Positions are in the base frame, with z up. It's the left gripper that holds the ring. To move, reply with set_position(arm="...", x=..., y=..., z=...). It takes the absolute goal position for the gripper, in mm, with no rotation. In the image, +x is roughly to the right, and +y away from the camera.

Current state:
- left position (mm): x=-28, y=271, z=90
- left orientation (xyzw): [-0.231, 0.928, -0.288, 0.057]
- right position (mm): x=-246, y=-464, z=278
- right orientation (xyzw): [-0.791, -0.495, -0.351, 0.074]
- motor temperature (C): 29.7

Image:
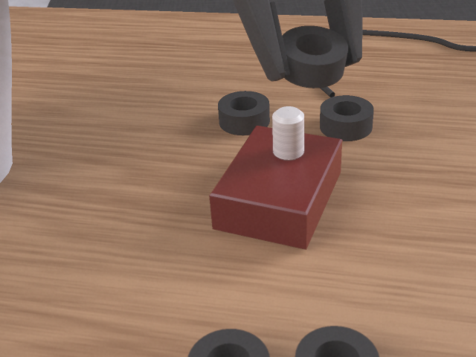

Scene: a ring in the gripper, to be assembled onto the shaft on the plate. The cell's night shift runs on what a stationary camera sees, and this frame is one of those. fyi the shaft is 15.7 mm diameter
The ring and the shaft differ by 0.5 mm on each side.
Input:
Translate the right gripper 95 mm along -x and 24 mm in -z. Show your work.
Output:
Now at x=-246, y=-464, z=278
Move by x=-95, y=0, z=-24
x: -246 - 95 = -341
y: -464 + 0 = -464
z: 278 - 24 = 254
So: set_position(arm="right", x=-341, y=-464, z=254)
